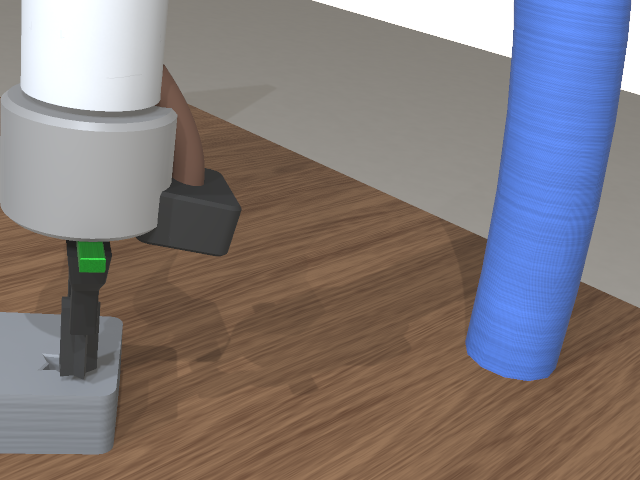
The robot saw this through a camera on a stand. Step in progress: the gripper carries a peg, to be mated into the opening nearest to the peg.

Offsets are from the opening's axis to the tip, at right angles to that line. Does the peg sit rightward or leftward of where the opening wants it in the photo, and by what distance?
Rightward, 6.4 mm
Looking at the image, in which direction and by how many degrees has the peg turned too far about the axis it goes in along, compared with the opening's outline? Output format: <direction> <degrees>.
counterclockwise 8
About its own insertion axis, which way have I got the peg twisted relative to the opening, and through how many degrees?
Counterclockwise, through 8 degrees.
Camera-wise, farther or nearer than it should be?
Nearer
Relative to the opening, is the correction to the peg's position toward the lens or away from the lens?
Away from the lens
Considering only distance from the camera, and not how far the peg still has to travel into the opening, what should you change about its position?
Move it farther from the camera
